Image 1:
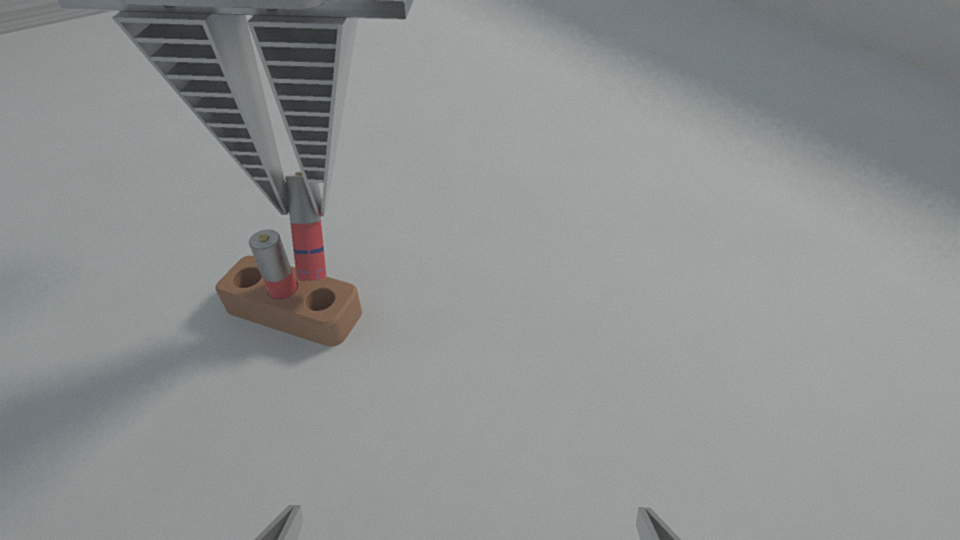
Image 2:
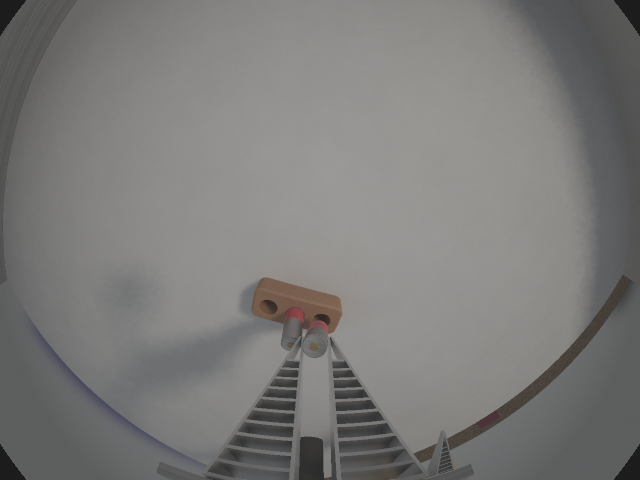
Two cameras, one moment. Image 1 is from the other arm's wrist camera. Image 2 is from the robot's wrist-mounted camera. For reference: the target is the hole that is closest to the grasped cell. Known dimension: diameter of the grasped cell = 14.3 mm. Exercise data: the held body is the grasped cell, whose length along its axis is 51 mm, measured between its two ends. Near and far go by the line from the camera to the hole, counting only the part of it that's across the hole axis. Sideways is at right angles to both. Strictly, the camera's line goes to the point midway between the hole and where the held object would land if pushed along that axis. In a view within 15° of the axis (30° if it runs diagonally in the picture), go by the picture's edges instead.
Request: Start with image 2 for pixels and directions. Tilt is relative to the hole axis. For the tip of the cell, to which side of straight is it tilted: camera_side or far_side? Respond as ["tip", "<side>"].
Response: ["tip", "far_side"]

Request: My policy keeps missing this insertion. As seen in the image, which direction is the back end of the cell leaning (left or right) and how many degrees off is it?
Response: Left, 3 degrees

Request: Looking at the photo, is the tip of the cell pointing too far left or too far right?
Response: It's pointing too far right.

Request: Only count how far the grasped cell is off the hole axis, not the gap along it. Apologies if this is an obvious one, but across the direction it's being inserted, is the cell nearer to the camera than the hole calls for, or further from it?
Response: nearer

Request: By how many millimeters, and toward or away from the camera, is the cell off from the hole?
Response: 2.6 mm toward the camera.

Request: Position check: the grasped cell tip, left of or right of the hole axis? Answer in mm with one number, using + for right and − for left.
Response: -1.9

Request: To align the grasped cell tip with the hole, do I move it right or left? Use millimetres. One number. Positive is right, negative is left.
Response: +1.9
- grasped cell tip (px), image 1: [311, 277]
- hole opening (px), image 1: [319, 299]
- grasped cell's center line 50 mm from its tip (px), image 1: [300, 174]
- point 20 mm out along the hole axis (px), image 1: [311, 271]
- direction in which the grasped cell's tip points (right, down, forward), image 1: [0.02, 0.96, 0.26]
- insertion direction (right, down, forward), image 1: [0.00, 0.70, 0.72]
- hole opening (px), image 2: [321, 321]
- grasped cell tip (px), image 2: [318, 329]
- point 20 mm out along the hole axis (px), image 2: [321, 337]
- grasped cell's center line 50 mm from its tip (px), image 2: [314, 346]
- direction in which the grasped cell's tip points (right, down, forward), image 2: [0.04, 0.18, 0.98]
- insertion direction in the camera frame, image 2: [-0.01, -0.34, 0.94]
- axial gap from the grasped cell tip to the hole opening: 13.0 mm
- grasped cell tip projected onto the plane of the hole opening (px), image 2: [318, 318]
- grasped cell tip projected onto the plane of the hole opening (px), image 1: [317, 295]
